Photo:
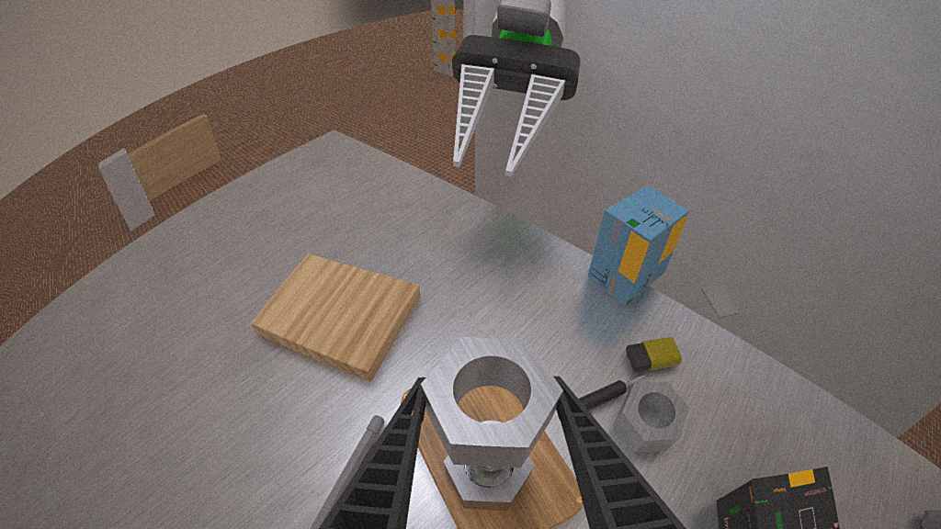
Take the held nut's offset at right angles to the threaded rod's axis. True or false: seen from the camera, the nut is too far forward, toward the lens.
True

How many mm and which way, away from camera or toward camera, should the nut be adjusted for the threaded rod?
2.4 mm away from the camera.

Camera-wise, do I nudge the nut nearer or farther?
farther

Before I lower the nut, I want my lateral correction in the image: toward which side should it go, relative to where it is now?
The right.

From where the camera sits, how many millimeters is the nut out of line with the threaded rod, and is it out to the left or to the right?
1.8 mm, to the left

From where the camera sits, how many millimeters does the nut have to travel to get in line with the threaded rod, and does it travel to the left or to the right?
1.8 mm, to the right
